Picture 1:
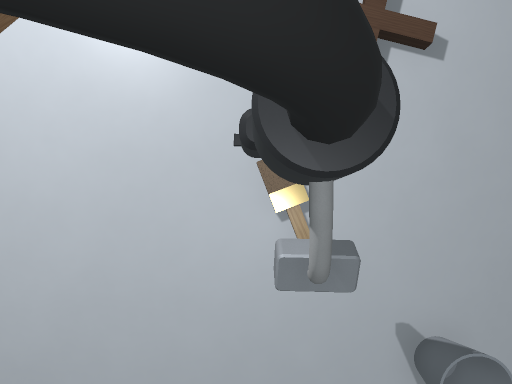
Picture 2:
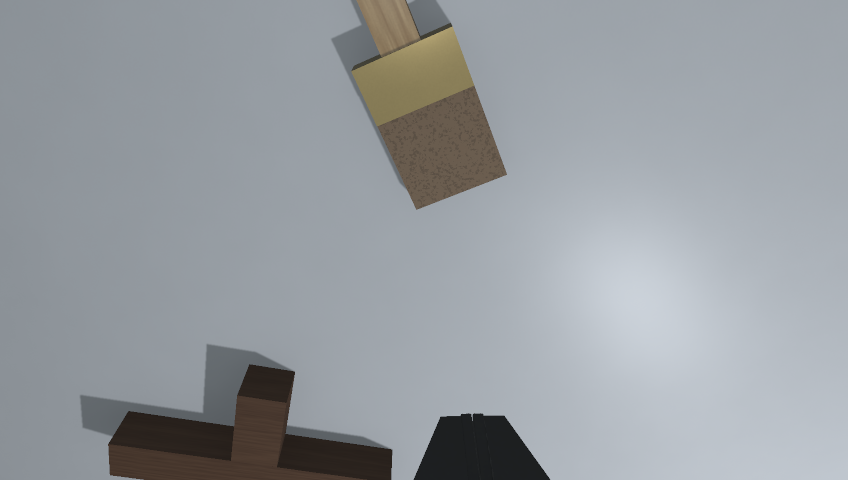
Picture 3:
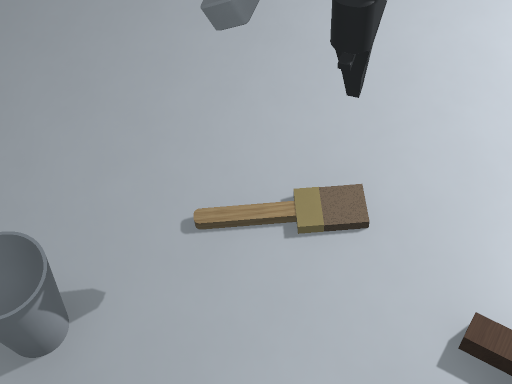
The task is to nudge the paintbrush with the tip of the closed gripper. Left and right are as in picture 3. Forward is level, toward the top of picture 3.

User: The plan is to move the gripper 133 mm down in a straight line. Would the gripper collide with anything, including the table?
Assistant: No.
